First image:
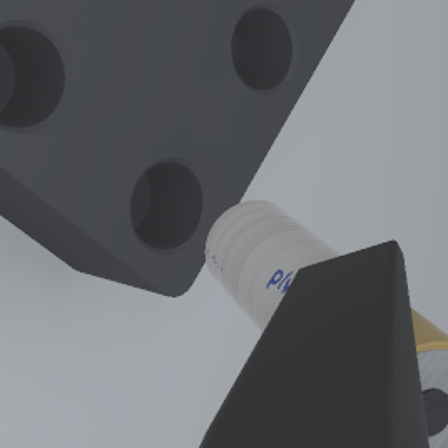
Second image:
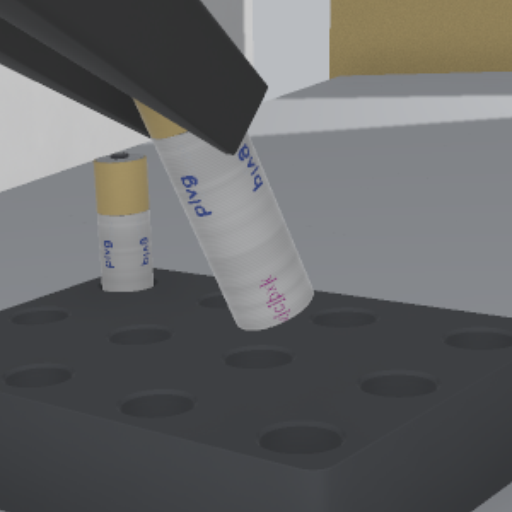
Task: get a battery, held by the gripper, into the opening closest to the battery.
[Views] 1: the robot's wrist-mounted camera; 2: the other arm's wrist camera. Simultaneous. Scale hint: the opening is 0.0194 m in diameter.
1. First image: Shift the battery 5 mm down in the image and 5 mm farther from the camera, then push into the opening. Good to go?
Not yet. That move goes the wrong way. Tilt the battery's back end 13.9 deg up in the image and 18.6 deg farther from the camera, pivoting on its tip. Move the battery 5 mm up in the image and 5 mm farther from the camera. Then slide it straight in.
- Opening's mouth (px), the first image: [171, 206]
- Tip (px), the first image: [251, 246]
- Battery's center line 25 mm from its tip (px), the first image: [303, 294]
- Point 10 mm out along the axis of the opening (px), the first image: [199, 210]
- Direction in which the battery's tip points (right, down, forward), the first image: [-0.39, -0.23, 0.89]
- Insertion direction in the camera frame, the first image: [-0.70, -0.06, 0.71]
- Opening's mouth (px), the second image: [300, 436]
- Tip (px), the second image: [275, 307]
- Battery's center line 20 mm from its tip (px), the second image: [241, 230]
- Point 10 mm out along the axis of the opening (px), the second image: [300, 396]
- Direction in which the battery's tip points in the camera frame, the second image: [0.45, 0.76, 0.47]
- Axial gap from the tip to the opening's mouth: 33 mm
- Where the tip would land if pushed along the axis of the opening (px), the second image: [276, 443]
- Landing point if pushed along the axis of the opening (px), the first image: [149, 226]

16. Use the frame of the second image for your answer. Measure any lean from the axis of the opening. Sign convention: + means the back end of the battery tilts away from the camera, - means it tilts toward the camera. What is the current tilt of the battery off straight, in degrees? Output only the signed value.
-11.2

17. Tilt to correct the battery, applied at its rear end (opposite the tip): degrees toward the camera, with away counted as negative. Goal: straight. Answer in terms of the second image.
-11.2°
